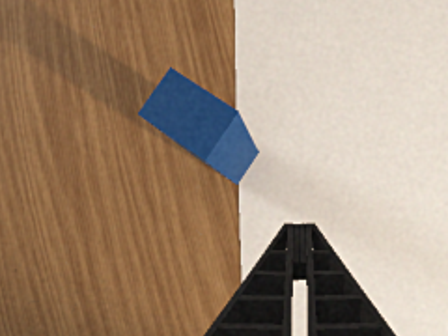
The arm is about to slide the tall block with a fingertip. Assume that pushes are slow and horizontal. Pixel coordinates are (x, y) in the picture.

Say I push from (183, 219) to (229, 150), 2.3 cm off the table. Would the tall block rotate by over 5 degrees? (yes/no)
yes
